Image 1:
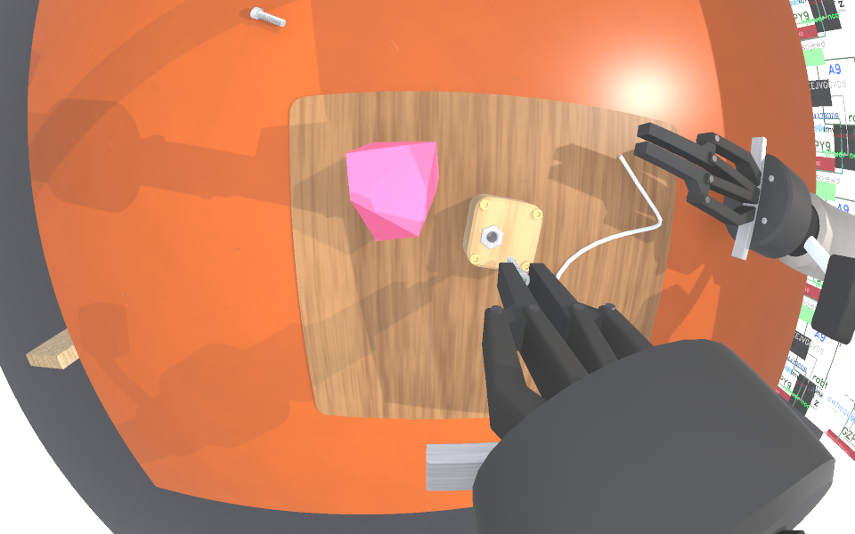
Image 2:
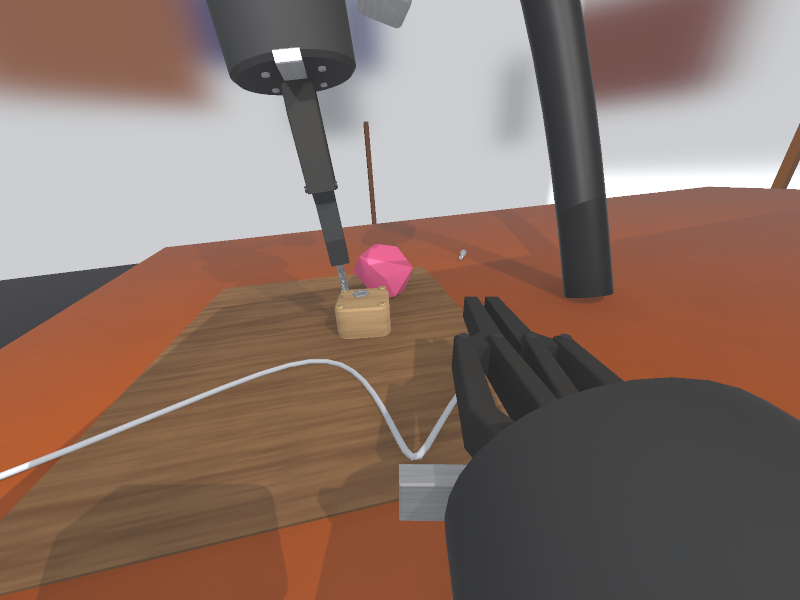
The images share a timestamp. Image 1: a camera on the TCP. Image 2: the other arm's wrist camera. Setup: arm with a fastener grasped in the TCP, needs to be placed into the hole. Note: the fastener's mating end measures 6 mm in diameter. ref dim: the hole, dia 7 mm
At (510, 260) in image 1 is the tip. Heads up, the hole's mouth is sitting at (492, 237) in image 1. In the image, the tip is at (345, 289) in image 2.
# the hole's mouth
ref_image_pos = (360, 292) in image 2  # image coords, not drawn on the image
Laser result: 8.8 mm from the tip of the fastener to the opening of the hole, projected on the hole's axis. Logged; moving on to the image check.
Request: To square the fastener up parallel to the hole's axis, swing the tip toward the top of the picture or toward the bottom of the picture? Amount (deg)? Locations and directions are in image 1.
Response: Unclear from this view: somewhere between 8 deg up and 31 deg down. I'd look again from closer, or from another side.

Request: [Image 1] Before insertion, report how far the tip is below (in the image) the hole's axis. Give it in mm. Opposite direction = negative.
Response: 13

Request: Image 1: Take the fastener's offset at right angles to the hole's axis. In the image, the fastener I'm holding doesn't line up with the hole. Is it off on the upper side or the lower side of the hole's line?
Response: lower

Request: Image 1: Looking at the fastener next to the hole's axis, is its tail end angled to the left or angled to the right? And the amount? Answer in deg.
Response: Unclear from this view: somewhere between 23 deg left and 16 deg right. A closer look or another angle would help.
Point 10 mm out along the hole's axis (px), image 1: (495, 240)
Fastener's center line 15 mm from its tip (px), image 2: (341, 273)
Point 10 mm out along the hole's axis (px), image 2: (359, 282)
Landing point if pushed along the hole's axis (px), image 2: (346, 299)
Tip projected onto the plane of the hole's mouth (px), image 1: (507, 257)
